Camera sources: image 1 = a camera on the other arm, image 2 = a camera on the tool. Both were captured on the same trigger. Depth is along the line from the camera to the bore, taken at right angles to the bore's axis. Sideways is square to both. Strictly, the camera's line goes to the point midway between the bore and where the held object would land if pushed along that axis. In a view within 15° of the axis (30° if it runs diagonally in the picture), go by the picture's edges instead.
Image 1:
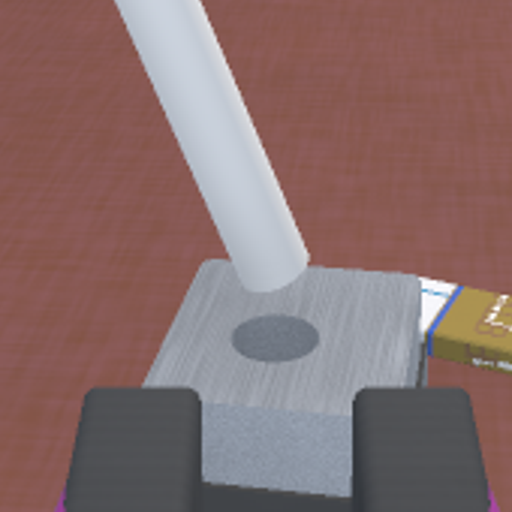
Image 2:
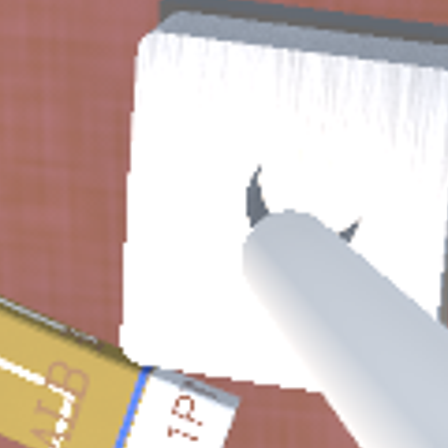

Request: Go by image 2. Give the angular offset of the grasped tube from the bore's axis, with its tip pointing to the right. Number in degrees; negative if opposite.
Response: -13
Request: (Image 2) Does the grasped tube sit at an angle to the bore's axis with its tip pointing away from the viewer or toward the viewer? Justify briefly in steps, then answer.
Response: Tip at (290, 259)
50 mm back along its center line: (360, 337)
If it were straight, that would be at (221, 399)
The difference has a component of 106.0 px toward the viewer
At about 7.62 px/mm, that's 106.0 / 7.62 = 13.9 mm
Its back end leans asin(13.9 / 50) = 16° that way, so its tip points away from the viewer
So: away
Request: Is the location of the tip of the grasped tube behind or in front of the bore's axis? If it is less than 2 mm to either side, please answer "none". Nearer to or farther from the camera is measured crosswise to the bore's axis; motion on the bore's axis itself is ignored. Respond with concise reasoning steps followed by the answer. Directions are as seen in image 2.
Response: Image 2: tip at (290, 259), bore at (303, 205)
Image 1: tip at (274, 267), bore at (275, 337)
Let g be the gap along the axis, d the offset away from image 2's camera, and s the offset to the right in image 2
s ≈ 2.0 mm
In image 2 it looks 7.9 mm out along the axis: 0.34 g + 0.94 d - 0.01 s = 7.9
In image 1 it looks 13.7 mm out along the axis: 0.86 g + 0.43 d + 0.27 s = 13.7
Solving: g = 13.5 mm, d = 3.5 mm
So: behind
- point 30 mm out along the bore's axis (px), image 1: (272, 202)
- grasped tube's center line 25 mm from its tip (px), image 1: (231, 169)
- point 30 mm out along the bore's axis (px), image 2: (268, 271)
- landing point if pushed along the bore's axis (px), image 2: (304, 230)
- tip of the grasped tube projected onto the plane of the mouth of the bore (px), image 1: (275, 327)
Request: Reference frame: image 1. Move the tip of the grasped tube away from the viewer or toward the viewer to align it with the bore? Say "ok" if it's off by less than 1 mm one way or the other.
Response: toward
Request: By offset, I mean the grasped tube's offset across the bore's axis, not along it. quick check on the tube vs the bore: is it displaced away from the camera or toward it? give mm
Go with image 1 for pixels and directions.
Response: away from the camera, 4.0 mm
